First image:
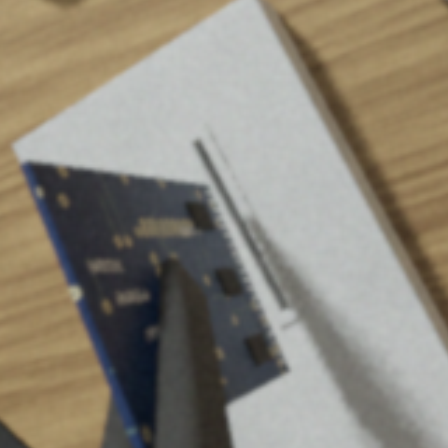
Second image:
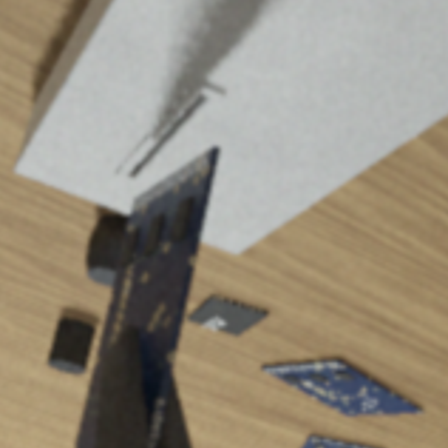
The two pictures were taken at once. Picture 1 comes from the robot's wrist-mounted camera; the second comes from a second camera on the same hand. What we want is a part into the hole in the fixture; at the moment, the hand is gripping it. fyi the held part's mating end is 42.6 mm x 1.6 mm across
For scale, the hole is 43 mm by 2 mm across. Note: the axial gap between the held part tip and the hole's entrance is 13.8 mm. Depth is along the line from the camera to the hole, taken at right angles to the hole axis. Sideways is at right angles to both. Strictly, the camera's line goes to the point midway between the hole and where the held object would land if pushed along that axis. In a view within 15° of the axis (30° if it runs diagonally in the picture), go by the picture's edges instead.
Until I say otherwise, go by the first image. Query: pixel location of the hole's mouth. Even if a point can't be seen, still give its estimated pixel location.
(240, 225)

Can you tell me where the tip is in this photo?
(246, 277)

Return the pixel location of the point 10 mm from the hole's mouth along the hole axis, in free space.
(229, 230)

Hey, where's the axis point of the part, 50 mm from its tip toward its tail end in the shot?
(139, 293)

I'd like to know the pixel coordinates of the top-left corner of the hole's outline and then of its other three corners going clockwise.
(192, 143), (199, 139), (289, 308), (282, 312)

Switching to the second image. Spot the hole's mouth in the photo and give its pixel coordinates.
(164, 140)

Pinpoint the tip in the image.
(173, 174)

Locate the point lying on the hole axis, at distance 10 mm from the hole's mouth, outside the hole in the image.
(155, 178)

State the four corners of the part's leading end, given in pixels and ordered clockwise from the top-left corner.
(134, 197), (213, 144), (221, 147), (140, 199)

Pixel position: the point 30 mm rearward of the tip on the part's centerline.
(142, 309)

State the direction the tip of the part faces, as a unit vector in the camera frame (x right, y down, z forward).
[0.23, -0.94, 0.26]

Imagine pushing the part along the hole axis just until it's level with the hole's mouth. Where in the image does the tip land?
(185, 121)

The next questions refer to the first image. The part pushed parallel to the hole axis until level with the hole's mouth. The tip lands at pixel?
(260, 268)

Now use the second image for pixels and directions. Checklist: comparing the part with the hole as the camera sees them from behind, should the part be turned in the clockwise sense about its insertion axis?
No

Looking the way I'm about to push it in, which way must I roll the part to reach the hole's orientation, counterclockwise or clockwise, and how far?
Counterclockwise, 2°.

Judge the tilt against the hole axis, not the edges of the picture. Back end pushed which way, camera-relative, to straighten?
Toward the camera.

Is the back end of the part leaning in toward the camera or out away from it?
away

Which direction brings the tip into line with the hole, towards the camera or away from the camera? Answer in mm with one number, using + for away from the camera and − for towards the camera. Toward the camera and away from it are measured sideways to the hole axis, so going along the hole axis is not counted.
10

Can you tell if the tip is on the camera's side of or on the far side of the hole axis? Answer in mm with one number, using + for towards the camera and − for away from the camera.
10
